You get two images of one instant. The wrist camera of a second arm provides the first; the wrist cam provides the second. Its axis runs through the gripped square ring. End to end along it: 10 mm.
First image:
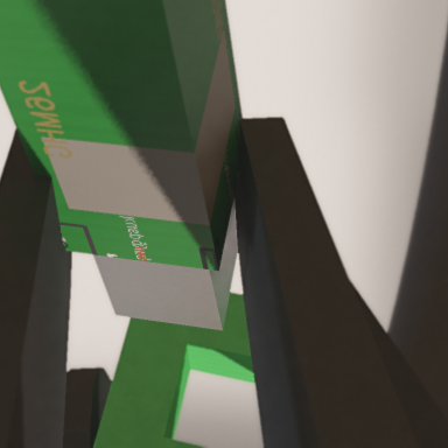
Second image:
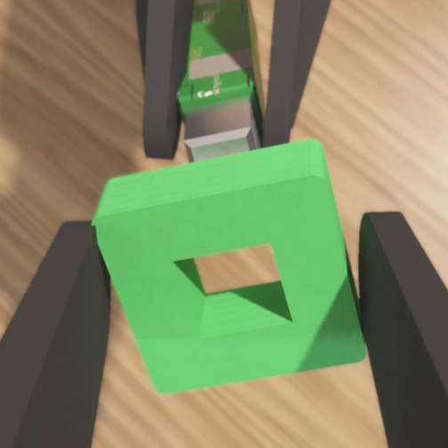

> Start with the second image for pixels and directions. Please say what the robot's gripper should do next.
Tilt the gripped square ring's tail end 4° right and 3° closer to the camera, pivoting on its leading end. Move the gripped square ring 1.9 mm left and 2.0 mm farther from the camera. Then slide it straight on.
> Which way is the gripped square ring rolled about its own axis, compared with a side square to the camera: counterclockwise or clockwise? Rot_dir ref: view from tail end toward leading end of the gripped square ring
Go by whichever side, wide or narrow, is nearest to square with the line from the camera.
counterclockwise
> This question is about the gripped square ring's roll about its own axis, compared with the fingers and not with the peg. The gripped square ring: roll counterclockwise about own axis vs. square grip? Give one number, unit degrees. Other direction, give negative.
13
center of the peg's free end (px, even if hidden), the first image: (180, 278)
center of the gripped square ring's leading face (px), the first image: (223, 399)
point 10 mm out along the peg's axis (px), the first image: (191, 317)
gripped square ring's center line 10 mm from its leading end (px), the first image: (225, 424)
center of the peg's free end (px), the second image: (224, 166)
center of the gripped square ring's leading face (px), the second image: (237, 249)
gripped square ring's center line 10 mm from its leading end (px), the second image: (233, 291)
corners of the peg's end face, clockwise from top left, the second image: (190, 147), (246, 136), (257, 185), (203, 196)
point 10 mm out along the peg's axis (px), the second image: (224, 193)
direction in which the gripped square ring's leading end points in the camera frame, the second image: [0.03, -0.45, 0.89]
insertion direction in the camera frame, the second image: [-0.04, -0.41, 0.91]
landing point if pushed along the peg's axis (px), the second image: (235, 156)
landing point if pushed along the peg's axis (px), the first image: (197, 292)
